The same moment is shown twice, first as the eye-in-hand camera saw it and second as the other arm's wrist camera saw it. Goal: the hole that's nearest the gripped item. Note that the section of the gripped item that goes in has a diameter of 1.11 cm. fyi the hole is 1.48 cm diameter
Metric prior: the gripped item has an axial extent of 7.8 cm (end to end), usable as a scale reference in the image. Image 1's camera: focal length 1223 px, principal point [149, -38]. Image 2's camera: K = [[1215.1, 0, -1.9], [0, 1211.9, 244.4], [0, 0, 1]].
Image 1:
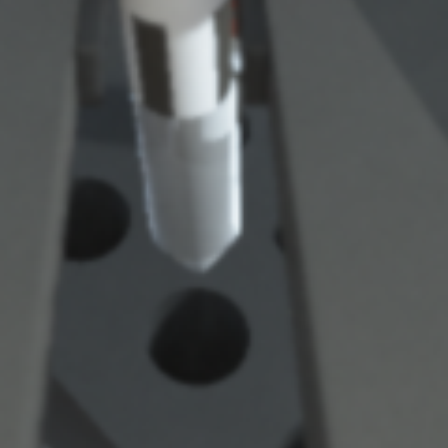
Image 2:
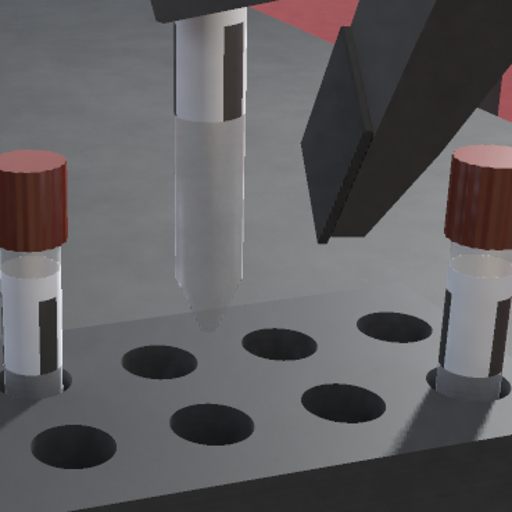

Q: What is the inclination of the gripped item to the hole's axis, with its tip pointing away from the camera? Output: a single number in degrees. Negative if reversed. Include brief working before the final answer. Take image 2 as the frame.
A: If it were straight, the gripped item would be seen about 65° from end-on
It's seen about 62° from end-on
Its back end leans 65 - 62 = 3° nearer to the camera, so its tip points further from the camera
=> 3
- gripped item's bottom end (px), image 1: [197, 262]
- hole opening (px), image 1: [197, 335]
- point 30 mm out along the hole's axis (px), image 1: [200, 221]
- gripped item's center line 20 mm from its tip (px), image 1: [190, 174]
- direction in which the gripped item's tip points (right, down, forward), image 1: [0.07, 0.69, 0.72]
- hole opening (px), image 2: [211, 424]
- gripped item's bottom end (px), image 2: [208, 328]
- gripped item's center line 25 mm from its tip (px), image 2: [209, 192]
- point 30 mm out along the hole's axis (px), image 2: [216, 265]
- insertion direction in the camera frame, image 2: [0.03, 0.93, 0.36]
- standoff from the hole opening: 18.3 mm
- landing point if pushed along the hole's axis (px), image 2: [205, 423]
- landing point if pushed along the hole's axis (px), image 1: [196, 328]
